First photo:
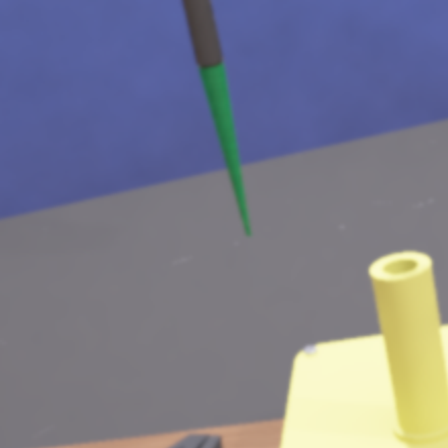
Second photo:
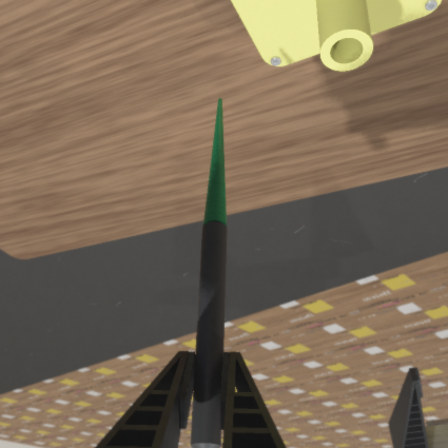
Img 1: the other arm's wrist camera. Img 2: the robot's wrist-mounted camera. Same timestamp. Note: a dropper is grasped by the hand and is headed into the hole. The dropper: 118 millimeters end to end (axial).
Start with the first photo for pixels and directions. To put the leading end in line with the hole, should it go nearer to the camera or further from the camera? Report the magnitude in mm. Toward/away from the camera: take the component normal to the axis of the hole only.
Nearer, 15 mm
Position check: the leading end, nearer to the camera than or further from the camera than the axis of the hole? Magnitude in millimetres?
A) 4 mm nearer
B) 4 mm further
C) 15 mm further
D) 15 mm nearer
C
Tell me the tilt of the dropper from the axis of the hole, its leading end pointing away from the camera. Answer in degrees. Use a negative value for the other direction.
0
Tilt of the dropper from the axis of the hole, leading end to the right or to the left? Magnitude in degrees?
0 degrees
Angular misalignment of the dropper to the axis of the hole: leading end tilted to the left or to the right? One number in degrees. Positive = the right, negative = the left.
0
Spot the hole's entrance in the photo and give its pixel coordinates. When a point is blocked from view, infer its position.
(400, 266)
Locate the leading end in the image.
(248, 235)
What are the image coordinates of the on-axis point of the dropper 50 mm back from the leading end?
(212, 73)
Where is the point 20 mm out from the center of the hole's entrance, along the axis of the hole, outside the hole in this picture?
(390, 204)
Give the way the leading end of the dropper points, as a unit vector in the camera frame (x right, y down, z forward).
[0.11, 0.91, 0.40]
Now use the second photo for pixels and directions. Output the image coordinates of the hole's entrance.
(346, 51)
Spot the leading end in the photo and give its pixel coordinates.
(220, 99)
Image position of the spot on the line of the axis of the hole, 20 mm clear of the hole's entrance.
(351, 93)
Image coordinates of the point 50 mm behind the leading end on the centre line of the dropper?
(215, 218)
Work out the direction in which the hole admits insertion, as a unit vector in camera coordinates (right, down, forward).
[0.03, -0.87, 0.49]
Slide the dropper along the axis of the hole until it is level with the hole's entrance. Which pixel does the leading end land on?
(221, 73)
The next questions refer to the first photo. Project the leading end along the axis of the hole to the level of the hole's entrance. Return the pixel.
(257, 274)
